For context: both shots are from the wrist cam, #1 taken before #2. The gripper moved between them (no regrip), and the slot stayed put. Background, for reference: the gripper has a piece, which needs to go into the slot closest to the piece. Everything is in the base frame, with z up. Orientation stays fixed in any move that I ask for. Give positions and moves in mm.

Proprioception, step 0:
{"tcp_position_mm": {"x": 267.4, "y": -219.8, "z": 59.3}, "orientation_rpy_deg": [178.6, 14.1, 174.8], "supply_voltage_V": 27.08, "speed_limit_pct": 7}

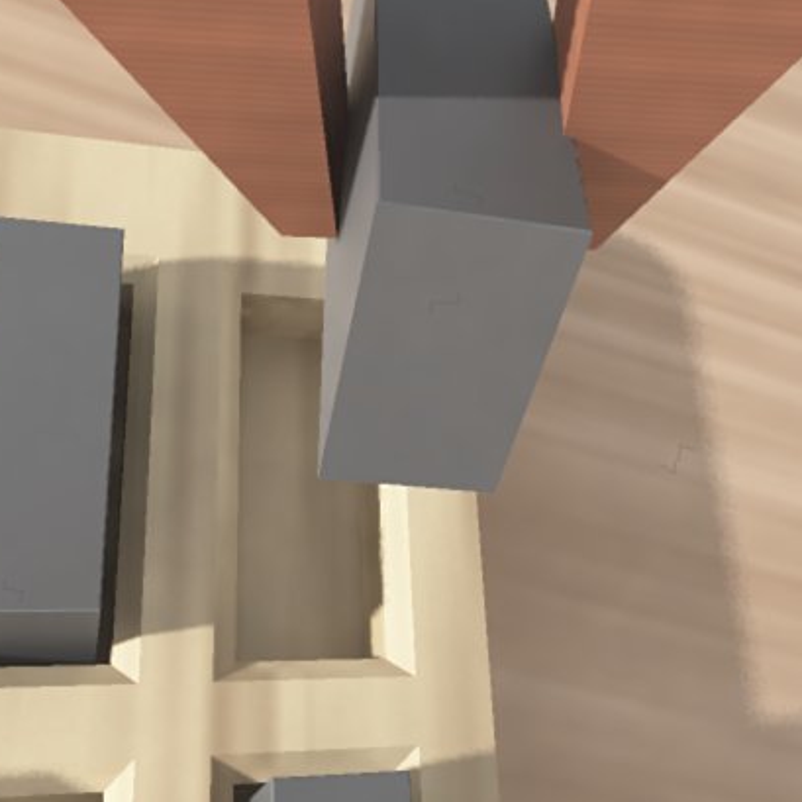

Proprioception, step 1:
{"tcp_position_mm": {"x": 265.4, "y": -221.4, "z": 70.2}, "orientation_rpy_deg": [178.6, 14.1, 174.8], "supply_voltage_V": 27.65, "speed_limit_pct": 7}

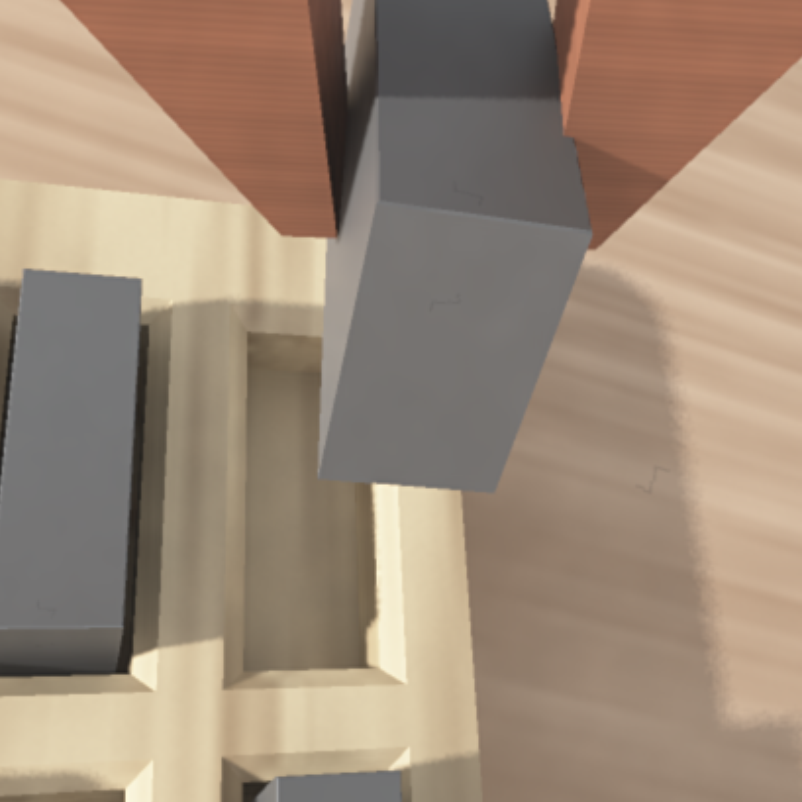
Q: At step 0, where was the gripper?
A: {"x": 267.4, "y": -219.8, "z": 59.3}

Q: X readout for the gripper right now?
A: 265.4 mm
